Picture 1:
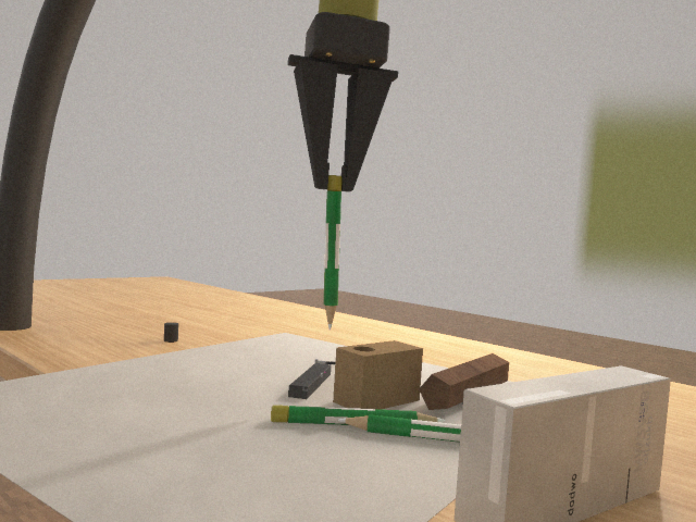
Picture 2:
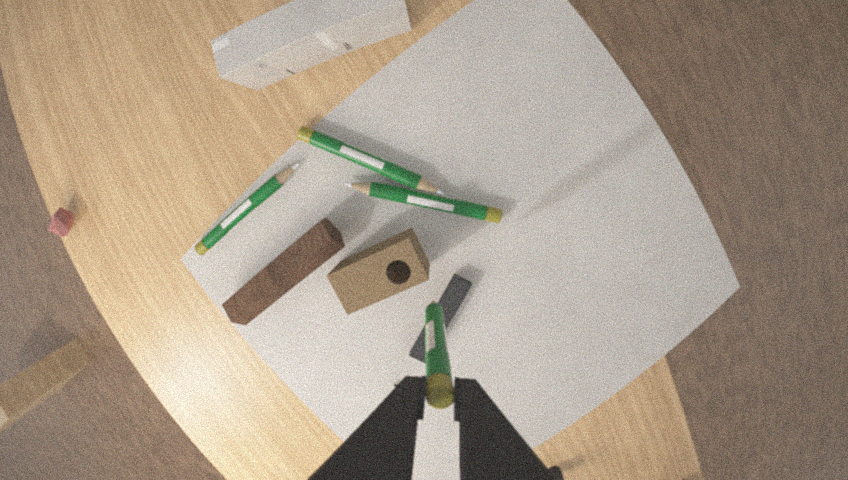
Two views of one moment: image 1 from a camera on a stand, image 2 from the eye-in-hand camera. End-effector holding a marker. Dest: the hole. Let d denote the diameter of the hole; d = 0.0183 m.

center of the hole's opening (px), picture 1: [364, 349]
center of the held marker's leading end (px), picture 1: [329, 330]
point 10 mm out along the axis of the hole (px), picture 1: [364, 336]
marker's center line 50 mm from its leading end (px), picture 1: [331, 270]
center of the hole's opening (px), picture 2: [398, 272]
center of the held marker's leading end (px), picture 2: [433, 300]
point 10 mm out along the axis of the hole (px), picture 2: [397, 276]
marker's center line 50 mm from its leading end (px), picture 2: [435, 328]
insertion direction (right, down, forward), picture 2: [0.03, -0.20, 0.98]
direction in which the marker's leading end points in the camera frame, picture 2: [0.00, -0.19, 0.98]
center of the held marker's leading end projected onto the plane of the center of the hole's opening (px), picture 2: [433, 295]
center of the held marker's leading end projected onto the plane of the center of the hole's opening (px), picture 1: [329, 344]

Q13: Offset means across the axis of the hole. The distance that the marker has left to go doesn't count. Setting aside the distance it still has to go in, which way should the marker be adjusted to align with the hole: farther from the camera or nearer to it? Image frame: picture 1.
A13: Nearer

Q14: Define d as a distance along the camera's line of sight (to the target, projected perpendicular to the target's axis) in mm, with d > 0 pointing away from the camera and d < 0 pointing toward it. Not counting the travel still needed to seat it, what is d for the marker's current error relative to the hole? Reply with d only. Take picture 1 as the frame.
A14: 9.4

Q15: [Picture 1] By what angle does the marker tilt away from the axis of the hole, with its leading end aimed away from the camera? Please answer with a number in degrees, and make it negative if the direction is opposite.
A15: 1.2

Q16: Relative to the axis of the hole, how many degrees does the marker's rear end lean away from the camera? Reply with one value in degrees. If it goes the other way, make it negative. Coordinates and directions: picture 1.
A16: -1.2

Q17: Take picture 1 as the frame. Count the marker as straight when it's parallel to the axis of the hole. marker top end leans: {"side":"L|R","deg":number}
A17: {"side":"L","deg":1.7}

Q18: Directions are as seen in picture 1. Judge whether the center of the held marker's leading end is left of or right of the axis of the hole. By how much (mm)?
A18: left, 29.1 mm

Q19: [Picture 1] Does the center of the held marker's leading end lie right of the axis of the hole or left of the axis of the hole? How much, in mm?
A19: left, 29.1 mm
